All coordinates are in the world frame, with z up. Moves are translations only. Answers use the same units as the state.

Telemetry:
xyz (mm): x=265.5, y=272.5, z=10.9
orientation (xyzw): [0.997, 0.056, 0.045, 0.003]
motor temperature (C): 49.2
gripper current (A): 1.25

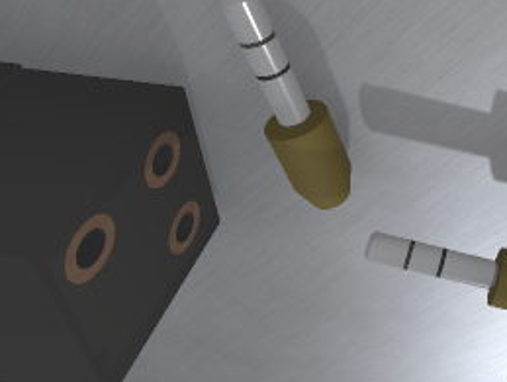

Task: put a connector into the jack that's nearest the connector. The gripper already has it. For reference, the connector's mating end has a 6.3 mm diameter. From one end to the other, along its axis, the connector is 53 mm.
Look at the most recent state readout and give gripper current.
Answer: 1.25 A
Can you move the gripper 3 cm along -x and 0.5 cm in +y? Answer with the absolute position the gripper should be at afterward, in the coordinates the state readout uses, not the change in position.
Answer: x=235.5, y=277.5, z=10.9
